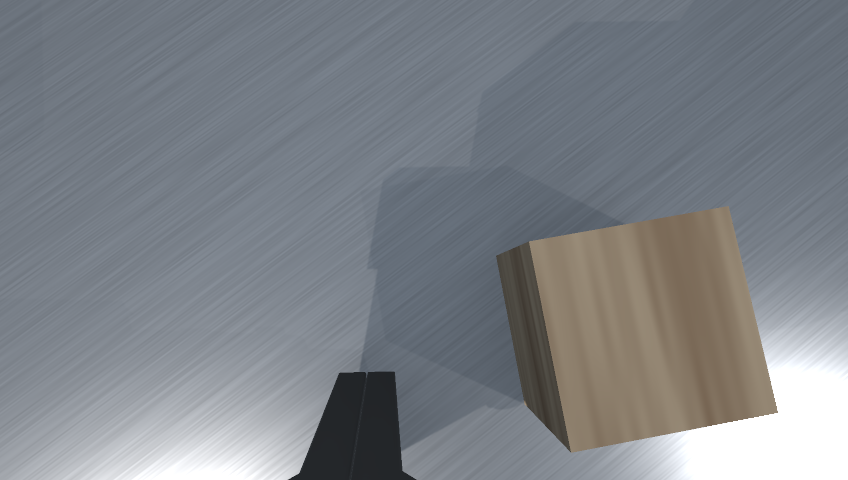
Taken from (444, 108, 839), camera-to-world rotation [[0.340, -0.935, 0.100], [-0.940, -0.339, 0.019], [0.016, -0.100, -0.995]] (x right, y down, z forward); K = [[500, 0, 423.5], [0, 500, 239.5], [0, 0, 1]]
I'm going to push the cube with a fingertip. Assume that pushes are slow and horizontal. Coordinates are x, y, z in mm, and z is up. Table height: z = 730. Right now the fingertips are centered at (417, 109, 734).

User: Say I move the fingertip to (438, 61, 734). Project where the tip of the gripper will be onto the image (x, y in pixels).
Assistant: (622, 398)

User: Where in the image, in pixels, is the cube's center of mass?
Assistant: (611, 319)

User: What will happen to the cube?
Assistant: It slides, and turns counterclockwise by about 60° (seen from above).

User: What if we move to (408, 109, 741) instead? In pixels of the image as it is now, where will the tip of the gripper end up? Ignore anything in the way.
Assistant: (347, 473)

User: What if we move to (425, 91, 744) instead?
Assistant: (470, 425)
